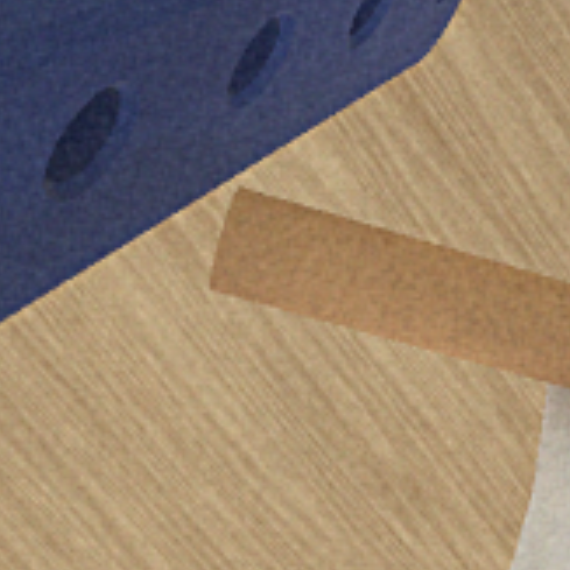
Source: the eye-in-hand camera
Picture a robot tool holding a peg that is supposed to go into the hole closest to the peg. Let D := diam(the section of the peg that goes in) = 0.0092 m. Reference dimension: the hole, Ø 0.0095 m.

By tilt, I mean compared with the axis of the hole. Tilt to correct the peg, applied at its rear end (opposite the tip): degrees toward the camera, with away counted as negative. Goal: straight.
8°
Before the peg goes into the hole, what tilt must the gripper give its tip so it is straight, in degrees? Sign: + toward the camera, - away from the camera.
-8°
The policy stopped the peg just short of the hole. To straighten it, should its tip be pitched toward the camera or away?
Its tip should be pitched away from the camera.
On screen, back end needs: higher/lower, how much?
Lower, 18°
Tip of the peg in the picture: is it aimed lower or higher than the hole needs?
lower
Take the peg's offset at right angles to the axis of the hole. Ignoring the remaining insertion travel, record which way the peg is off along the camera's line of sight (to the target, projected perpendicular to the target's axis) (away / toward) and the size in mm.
Away, 4.2 mm
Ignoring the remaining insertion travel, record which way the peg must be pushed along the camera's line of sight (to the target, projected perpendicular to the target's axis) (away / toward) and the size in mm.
Toward, 4.2 mm
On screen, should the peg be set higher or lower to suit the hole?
higher
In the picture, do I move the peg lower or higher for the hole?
Move it higher in the picture.
